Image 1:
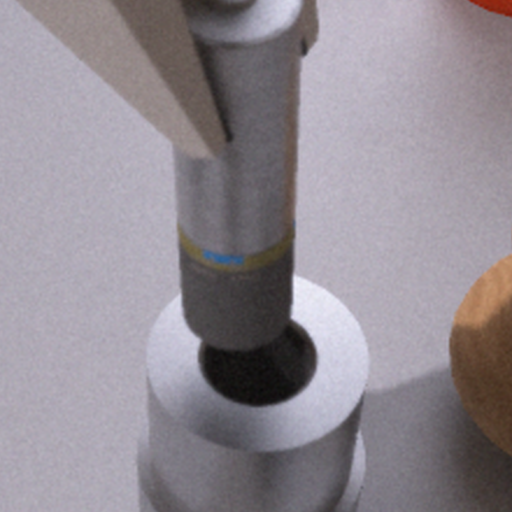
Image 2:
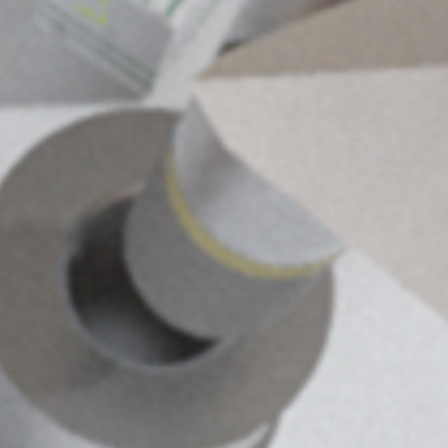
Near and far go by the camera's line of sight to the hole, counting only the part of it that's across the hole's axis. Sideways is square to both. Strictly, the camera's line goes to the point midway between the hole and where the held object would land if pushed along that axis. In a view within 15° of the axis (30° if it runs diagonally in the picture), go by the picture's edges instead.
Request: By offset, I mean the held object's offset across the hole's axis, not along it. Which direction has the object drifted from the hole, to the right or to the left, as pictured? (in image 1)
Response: It has drifted to the left.

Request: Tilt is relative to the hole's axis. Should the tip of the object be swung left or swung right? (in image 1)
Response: It should be swung left.

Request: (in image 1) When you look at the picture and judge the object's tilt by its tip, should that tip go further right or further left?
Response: The tip should go further left.
